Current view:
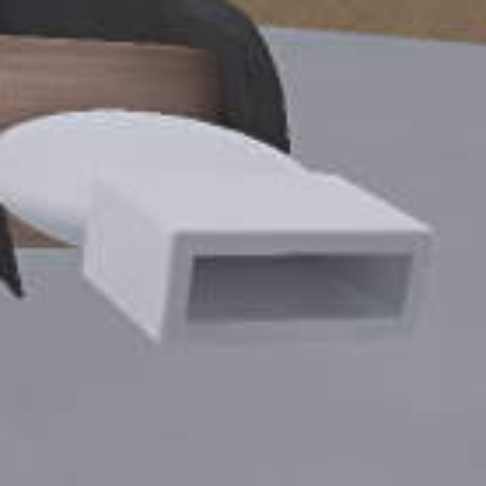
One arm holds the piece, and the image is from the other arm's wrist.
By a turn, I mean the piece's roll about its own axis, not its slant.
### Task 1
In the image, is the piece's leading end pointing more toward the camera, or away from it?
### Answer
toward
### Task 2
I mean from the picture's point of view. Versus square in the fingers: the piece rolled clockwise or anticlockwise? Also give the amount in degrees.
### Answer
17° clockwise
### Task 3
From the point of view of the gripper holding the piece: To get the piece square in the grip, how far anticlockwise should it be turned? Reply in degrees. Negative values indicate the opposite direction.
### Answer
-17
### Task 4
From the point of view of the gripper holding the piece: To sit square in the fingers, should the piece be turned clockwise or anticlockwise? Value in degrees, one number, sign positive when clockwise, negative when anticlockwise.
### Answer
17
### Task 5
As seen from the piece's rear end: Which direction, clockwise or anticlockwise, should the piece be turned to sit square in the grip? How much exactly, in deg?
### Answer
17° clockwise
